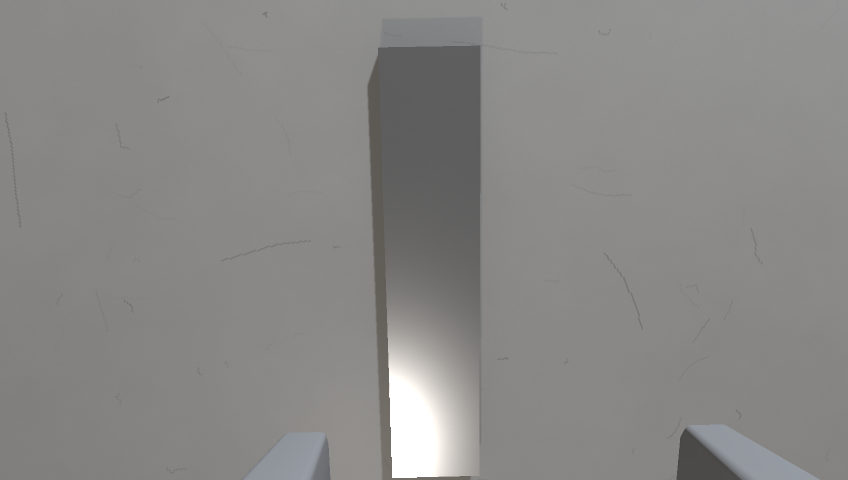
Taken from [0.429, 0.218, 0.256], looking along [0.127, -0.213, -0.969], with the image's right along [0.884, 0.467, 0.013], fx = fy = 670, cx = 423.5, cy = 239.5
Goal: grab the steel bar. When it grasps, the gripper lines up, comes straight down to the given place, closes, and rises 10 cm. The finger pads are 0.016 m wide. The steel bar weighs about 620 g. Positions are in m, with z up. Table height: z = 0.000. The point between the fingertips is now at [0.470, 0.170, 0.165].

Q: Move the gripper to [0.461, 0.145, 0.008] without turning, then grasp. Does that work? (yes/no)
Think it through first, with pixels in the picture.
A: Open fingertips: [330, 279] and [469, 277]
Their height above the table: 0.008 m
Way in: a finger hits the steel bar at [472, 297].
Answer: no
